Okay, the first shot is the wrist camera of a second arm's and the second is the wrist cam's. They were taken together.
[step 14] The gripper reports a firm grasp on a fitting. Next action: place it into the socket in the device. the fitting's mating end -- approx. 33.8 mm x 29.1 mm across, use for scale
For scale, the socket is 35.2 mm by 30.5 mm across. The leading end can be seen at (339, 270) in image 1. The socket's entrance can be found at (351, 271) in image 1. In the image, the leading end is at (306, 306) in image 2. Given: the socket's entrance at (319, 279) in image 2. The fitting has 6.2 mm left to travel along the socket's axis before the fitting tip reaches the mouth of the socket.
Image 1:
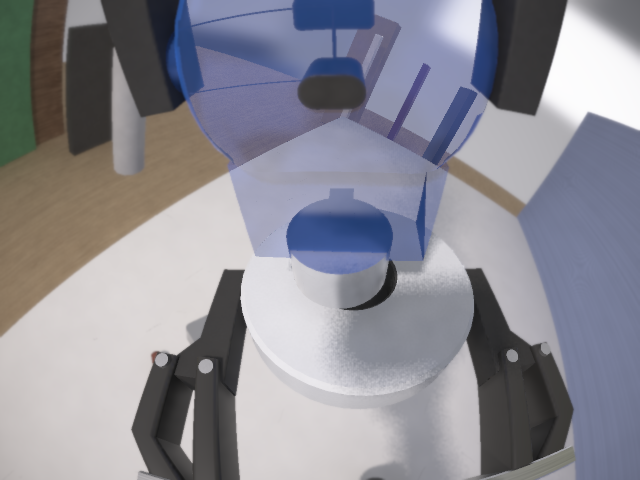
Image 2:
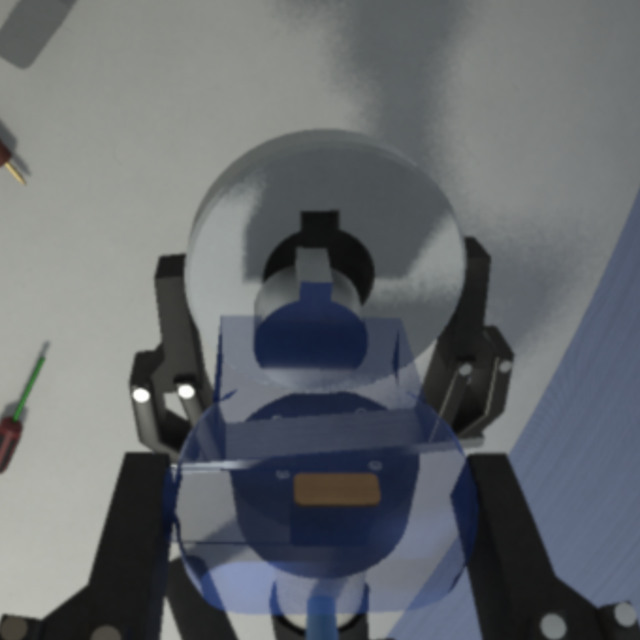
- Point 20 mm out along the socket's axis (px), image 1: (356, 227)
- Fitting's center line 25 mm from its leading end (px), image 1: (339, 211)
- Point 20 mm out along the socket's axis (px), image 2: (329, 316)
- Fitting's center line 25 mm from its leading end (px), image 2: (313, 365)
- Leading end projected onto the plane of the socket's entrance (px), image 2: (304, 295)
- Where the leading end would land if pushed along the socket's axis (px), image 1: (339, 283)

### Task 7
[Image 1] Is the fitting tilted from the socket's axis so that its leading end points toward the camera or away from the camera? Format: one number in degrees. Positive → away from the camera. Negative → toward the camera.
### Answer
4.4

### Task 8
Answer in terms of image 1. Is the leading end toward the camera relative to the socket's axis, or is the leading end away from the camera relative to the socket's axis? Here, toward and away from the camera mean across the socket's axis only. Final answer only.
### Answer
Toward

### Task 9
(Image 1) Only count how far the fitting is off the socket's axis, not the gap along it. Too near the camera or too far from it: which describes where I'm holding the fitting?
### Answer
Too near the camera.

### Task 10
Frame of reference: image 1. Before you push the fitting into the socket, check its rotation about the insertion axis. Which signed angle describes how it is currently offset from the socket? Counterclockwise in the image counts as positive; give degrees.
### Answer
-2.7°

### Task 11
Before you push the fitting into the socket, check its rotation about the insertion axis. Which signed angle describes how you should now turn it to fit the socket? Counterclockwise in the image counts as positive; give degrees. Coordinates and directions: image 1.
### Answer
+2.7°

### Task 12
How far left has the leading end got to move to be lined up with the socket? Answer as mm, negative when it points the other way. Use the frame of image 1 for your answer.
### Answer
-4

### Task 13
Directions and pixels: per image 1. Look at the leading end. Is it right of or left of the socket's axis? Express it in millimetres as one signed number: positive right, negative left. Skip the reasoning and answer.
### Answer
-4

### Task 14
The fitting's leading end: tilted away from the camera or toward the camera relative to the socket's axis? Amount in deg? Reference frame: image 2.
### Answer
3.5 degrees toward
